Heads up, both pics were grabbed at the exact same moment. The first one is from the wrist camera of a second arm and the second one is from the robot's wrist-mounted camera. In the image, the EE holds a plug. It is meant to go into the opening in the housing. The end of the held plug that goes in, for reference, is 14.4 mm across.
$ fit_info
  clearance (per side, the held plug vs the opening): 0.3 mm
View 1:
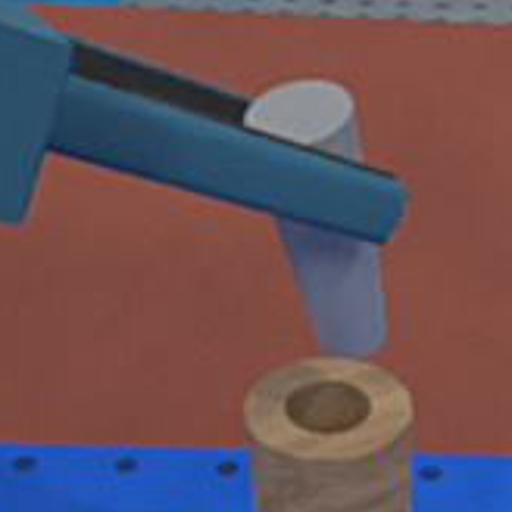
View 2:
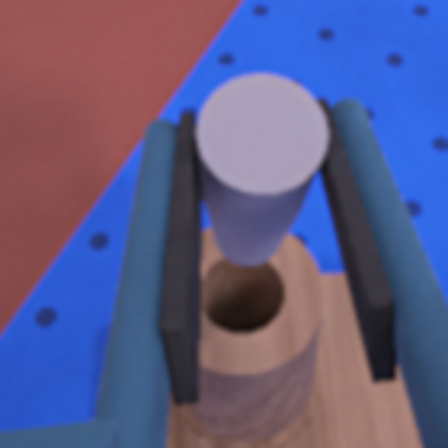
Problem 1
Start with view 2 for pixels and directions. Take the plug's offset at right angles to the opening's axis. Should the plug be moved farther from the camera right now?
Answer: No
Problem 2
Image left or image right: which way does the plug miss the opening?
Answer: Image right
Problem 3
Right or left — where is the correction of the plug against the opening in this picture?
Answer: Left
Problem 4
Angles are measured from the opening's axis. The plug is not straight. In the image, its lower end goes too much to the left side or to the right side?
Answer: left
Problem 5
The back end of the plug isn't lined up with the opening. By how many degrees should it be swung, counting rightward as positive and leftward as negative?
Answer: -3°
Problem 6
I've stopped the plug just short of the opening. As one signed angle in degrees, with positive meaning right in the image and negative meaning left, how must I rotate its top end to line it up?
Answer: -3°
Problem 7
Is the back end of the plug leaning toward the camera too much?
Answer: Yes
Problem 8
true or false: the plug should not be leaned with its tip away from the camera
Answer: true
